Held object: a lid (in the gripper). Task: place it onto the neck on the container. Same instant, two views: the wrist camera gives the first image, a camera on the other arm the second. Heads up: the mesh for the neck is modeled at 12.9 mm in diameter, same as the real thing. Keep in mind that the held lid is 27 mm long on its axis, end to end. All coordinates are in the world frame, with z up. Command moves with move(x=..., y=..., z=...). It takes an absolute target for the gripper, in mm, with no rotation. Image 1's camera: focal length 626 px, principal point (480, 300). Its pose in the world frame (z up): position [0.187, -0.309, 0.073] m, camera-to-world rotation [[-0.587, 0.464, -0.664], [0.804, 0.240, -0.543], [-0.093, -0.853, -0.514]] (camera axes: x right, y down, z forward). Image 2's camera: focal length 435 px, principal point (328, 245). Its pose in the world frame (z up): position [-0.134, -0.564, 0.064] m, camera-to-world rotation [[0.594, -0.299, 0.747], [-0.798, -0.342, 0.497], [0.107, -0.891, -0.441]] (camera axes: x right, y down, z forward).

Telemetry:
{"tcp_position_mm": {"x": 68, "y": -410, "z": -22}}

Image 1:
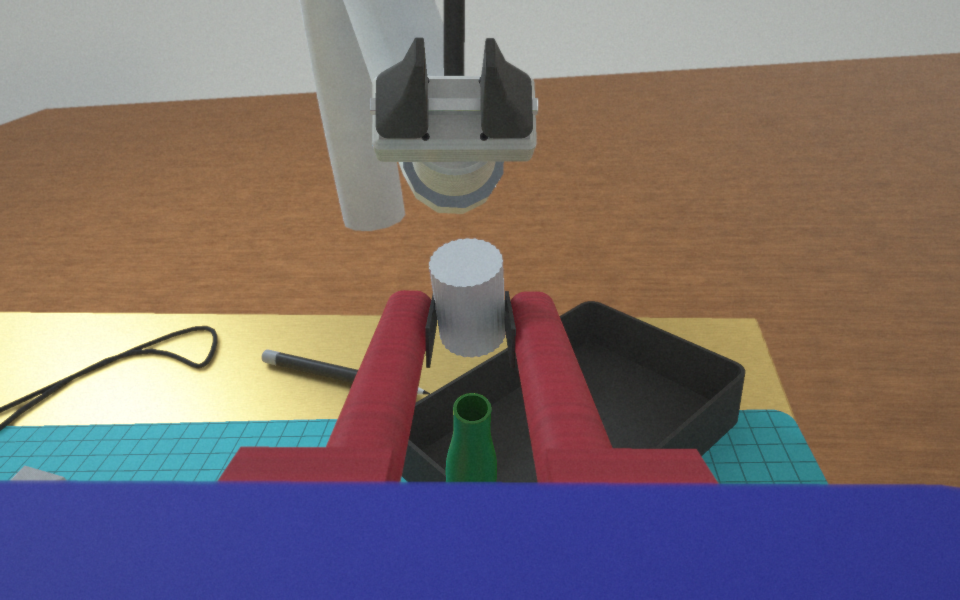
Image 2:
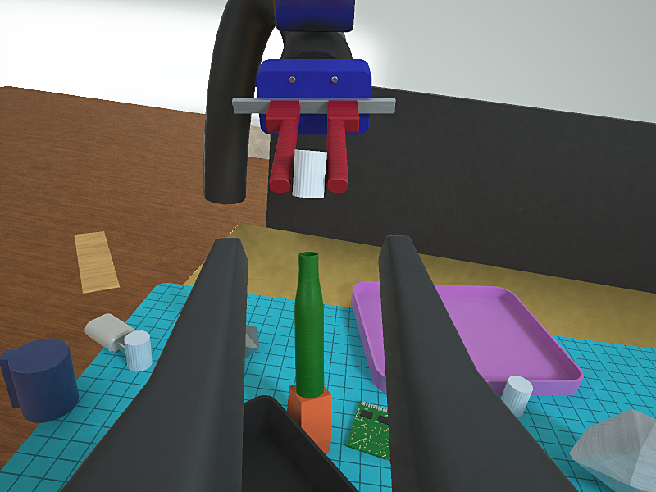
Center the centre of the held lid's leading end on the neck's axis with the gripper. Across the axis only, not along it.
move(x=68, y=-410, z=-22)

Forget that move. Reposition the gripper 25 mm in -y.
move(x=68, y=-435, z=-22)
